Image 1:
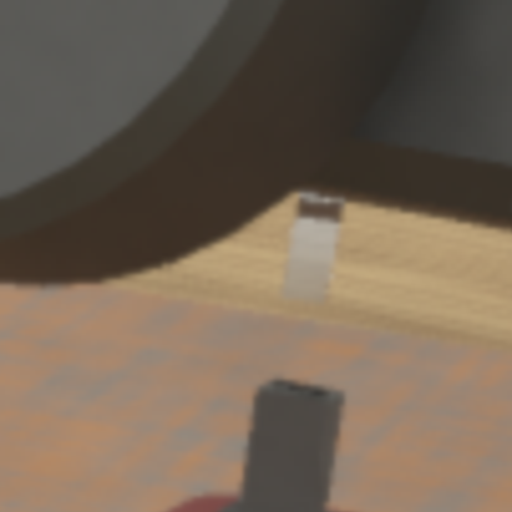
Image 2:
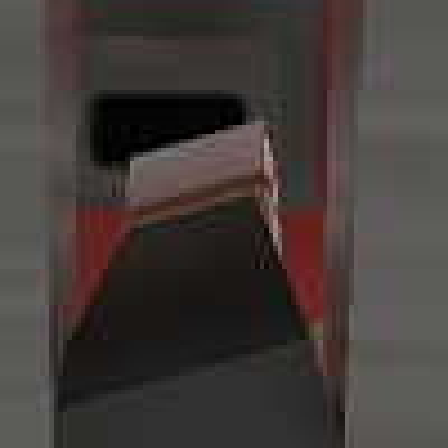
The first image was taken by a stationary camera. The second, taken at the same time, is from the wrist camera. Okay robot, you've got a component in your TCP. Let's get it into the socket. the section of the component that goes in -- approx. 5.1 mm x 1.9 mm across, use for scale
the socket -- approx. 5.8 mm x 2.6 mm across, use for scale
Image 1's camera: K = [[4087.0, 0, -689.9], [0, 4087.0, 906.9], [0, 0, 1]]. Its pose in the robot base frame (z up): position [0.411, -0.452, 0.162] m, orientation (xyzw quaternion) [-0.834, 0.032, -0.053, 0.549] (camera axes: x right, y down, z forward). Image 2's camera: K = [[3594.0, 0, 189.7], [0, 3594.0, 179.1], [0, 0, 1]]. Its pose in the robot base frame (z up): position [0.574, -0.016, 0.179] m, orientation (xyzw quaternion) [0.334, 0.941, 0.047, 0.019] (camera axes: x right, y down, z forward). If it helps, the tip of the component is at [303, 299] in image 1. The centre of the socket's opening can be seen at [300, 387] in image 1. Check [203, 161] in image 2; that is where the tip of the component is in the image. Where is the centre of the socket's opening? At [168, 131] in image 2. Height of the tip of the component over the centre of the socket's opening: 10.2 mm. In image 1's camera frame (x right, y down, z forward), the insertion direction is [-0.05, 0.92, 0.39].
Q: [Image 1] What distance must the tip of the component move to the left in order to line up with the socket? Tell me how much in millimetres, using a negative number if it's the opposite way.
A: -1.3

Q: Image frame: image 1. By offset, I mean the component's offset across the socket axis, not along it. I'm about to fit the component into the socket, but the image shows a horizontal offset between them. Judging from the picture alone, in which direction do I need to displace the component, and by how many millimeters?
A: Right, 1.3 mm.

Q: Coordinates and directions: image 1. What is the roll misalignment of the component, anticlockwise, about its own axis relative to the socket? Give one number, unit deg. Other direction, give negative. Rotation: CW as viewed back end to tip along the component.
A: 17

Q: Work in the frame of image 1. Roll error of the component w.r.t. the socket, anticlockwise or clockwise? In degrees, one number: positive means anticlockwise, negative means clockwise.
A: 17

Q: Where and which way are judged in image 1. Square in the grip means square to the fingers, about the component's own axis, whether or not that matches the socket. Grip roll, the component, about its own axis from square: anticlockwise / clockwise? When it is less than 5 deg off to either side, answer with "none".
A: anticlockwise

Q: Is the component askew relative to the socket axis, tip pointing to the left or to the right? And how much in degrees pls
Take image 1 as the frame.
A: 2 deg left

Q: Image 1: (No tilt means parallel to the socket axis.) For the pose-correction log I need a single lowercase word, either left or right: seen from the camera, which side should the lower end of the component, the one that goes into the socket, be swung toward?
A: right

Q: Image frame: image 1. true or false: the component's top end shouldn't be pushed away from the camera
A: true

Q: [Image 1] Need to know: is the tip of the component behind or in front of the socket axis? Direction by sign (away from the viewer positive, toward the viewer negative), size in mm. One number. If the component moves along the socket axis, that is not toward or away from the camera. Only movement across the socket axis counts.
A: 0.6

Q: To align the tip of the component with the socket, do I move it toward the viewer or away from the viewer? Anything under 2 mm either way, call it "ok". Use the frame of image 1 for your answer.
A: ok

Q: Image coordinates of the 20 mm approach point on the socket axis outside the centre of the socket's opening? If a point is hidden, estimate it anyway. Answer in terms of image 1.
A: [326, 218]

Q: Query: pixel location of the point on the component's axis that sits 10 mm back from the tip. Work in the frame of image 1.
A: [319, 213]

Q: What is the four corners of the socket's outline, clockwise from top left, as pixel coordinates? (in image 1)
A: [273, 385], [281, 380], [328, 390], [320, 395]

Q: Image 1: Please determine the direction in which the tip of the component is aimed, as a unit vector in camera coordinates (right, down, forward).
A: [-0.11, 0.94, 0.31]

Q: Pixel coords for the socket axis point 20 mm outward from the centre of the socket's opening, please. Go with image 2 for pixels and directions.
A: [162, 183]

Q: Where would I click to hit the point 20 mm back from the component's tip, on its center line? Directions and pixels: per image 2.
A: [199, 287]

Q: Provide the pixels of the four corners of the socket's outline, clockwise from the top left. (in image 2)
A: [95, 98], [242, 100], [241, 164], [94, 162]

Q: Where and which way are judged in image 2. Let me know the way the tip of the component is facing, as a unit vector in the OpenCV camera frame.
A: [0.01, -0.20, 0.98]

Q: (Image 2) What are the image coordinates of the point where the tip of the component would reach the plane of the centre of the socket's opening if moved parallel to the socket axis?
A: [203, 136]

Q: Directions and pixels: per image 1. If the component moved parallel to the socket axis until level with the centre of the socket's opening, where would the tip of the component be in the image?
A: [290, 385]

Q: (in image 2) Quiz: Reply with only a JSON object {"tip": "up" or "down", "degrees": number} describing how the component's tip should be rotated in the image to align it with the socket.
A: {"tip": "down", "degrees": 6}

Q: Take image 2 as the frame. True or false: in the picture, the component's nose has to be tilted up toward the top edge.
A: False
